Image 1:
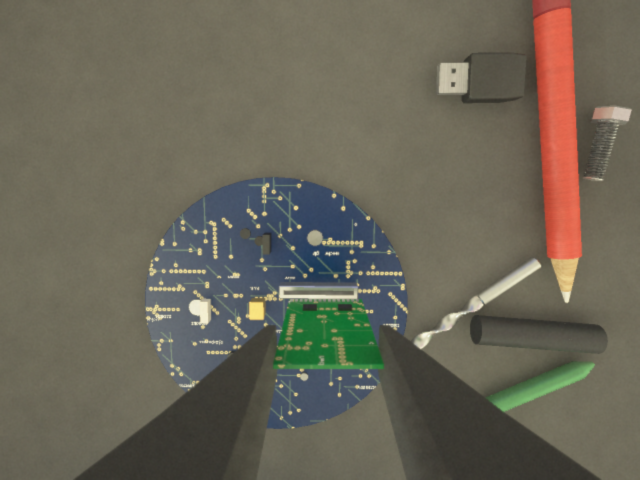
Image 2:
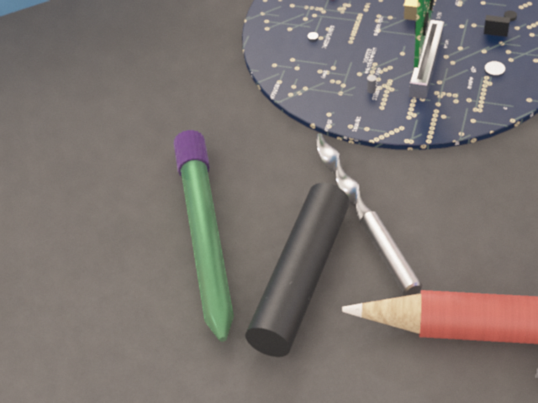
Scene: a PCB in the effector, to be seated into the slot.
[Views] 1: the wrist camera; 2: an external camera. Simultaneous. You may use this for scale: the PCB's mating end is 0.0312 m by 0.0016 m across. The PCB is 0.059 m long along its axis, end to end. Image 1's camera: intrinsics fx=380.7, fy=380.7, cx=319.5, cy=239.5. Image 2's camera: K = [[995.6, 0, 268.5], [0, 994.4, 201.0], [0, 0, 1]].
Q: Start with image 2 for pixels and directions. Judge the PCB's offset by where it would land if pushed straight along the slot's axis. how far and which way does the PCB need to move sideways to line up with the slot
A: 1.5 mm right

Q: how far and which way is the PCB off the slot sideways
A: 1.5 mm left

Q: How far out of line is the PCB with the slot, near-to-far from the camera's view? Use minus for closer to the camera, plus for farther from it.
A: -2.8 mm

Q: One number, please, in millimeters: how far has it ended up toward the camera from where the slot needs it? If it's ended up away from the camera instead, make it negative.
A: +2.8 mm

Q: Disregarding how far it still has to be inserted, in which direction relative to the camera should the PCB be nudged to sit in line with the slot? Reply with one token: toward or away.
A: away
